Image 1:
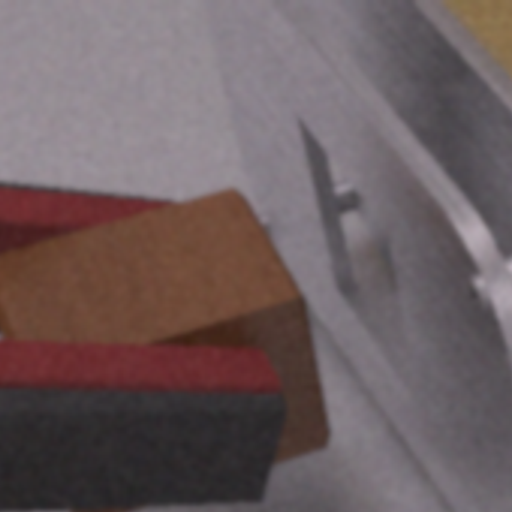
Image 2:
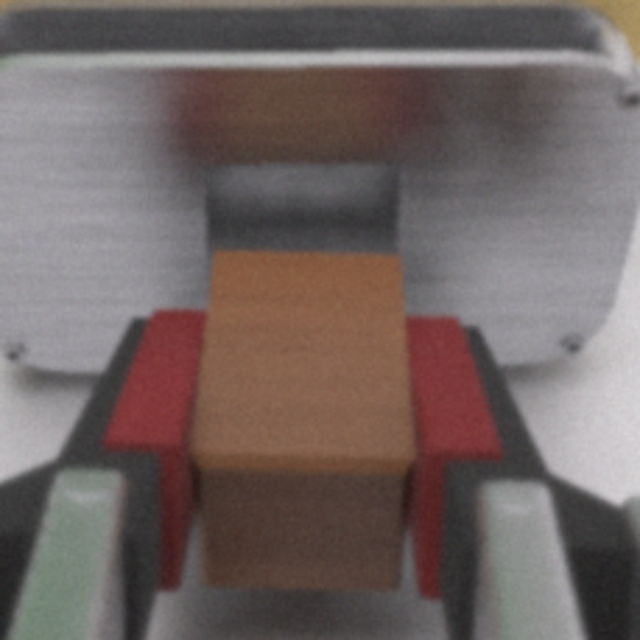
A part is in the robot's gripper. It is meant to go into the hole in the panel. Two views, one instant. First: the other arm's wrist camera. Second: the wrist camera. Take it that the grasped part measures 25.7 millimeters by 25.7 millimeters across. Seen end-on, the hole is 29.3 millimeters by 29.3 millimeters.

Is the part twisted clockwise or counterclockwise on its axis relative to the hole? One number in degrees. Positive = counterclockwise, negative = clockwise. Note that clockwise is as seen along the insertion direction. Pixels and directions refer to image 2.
-0.1
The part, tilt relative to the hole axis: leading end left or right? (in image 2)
right
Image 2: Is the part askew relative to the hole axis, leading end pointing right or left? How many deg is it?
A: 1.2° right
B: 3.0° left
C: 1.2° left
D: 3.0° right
D
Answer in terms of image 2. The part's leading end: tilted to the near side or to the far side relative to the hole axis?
far side
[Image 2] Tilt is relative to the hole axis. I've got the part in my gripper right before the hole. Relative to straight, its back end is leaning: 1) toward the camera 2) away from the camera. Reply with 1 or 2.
1
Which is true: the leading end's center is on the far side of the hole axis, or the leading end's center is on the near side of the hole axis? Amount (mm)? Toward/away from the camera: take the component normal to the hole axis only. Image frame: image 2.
4.0 mm to the far side
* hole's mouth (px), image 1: [359, 262]
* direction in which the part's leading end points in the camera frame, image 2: [0.02, -0.57, 0.82]
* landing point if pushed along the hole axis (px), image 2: [303, 257]
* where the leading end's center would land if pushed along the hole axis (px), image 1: [365, 286]
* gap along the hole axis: 11.3 mm
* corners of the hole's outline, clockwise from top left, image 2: [202, 165], [405, 163], [393, 304], [209, 306]
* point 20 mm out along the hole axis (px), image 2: [307, 340]
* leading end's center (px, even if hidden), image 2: [306, 313]
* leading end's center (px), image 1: [289, 315]
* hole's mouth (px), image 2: [302, 238]
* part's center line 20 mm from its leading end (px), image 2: [303, 423]
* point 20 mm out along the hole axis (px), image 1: [222, 315]
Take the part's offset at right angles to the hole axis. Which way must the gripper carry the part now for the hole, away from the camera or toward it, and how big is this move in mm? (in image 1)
Toward the camera, 2.4 mm.
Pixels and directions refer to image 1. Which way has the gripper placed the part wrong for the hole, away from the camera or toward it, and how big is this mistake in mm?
Away from the camera, 2.4 mm.
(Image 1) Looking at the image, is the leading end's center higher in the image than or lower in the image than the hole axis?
lower
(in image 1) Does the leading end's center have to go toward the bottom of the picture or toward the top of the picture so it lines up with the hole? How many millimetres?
3.2 mm up
